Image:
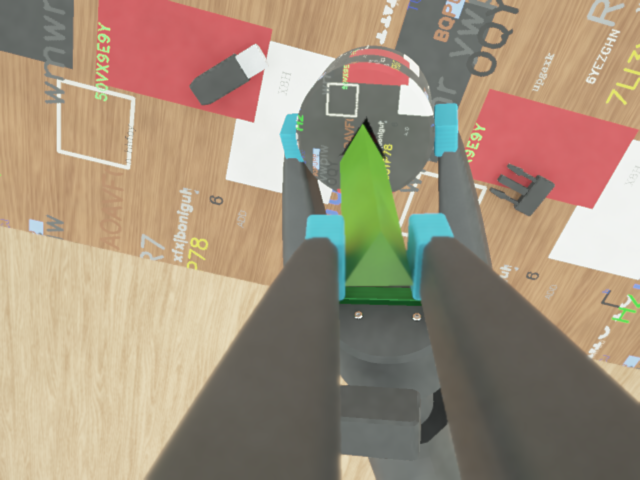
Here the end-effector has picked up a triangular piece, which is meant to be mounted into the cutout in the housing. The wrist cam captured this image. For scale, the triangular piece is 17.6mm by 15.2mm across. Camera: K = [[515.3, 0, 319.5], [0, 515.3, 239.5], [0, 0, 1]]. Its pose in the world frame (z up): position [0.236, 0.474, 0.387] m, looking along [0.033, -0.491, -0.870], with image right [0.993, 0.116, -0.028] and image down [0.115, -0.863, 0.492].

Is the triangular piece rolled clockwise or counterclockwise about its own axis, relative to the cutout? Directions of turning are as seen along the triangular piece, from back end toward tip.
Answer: Counterclockwise
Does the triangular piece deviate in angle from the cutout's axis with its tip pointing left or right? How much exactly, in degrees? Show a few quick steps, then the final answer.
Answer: Tip at [362, 149]
50 mm back along its center line: [370, 202]
If it were straight, that would be at [348, 202]
The difference has a component of 20.9 px right
At about 3.27 px/mm, that's 20.9 / 3.27 = 6.4 mm
Its back end leans asin(6.4 / 50) = 7° that way, so its tip points left
Answer: 7° left
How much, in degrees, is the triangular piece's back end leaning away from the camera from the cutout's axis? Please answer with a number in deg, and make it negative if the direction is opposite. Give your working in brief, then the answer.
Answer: Tip at [362, 149]
50 mm back along its center line: [370, 202]
If it were straight, that would be at [348, 202]
The difference has a component of 4.5 px towards the camera
At about 2.97 px/mm, that's 4.5 / 2.97 = 1.5 mm
Its back end leans asin(1.5 / 50) = 2° that way, so its tip points away from the camera
Answer: -2
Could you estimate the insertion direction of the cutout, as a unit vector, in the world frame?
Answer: [0.13, 0.01, -0.99]
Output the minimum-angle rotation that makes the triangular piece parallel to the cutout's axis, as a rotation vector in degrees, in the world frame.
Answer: [1, -7, 0]
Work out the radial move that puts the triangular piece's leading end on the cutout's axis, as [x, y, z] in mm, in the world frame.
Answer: [0.3, -0.3, 0.0]
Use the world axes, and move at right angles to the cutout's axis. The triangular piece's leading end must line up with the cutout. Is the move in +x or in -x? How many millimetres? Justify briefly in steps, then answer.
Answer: Move right ≈ 0.3 mm, along [0.99, -0.08, 0.13]
Move away from the camera ≈ 0.3 mm, along [-0.08, -1.00, -0.02]
x: 0.3 × 0.99 + 0.3 × -0.08 = 0.3 mm
Answer: 0.3 mm +x
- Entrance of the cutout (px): [364, 144]
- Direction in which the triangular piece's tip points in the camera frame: [0.02, -0.48, 0.88]
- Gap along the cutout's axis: 7.0 mm
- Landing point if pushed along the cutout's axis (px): [363, 143]
